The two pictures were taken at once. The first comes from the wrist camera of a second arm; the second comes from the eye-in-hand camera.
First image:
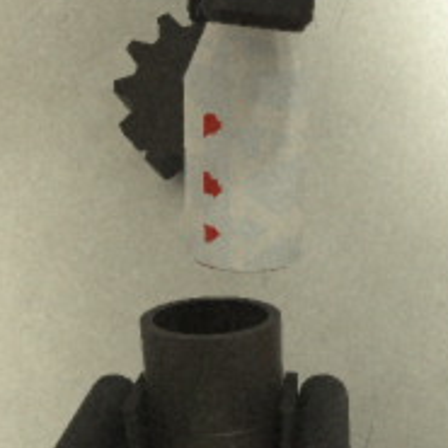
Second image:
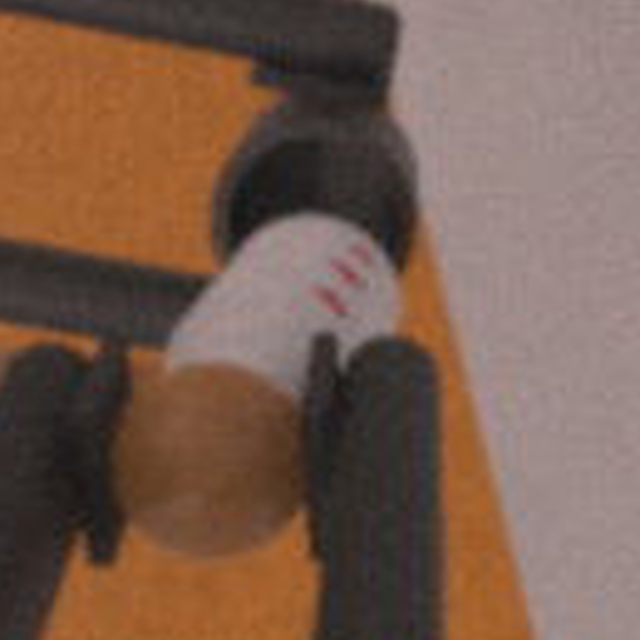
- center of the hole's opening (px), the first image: (210, 316)
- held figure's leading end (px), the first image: (244, 252)
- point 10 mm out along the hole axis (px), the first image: (207, 253)
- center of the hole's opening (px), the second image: (312, 223)
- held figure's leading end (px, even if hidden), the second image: (314, 300)
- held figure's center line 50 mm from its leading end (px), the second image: (189, 498)
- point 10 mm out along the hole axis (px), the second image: (306, 245)
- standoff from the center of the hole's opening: 10 mm
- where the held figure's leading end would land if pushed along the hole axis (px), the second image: (320, 276)
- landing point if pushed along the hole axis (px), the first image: (246, 312)

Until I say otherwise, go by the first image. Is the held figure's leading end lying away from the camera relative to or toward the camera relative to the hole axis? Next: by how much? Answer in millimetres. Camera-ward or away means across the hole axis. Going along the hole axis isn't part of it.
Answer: away, 1 mm

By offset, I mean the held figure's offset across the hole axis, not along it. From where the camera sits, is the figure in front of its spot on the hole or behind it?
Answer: behind

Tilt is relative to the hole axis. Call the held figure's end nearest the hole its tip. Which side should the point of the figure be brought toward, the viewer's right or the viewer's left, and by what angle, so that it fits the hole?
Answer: The viewer's right, 3°

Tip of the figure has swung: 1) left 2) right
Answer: 1

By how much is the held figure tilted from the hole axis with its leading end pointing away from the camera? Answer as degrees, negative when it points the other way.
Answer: 7

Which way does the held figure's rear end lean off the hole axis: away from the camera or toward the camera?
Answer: toward

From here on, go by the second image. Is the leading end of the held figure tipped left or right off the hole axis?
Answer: right

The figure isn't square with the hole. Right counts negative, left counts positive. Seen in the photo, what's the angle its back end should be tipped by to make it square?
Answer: -7°

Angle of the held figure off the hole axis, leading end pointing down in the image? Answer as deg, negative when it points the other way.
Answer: -3
